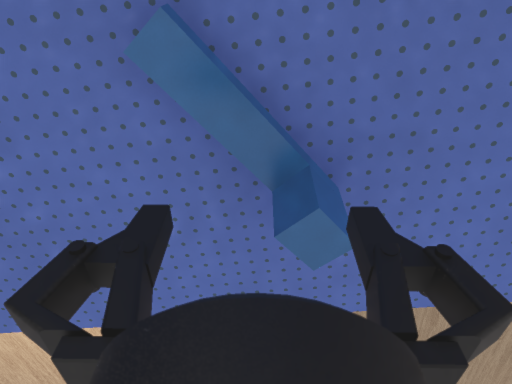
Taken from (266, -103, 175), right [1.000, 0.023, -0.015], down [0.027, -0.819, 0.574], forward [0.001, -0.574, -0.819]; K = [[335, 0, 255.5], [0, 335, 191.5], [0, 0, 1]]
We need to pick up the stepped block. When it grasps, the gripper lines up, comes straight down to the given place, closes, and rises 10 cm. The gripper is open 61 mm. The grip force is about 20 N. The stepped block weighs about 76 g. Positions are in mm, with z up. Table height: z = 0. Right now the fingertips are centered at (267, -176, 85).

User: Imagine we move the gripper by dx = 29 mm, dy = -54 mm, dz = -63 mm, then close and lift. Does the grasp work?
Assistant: No

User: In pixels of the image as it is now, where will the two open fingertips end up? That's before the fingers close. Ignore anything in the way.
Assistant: (254, 220) and (357, 222)
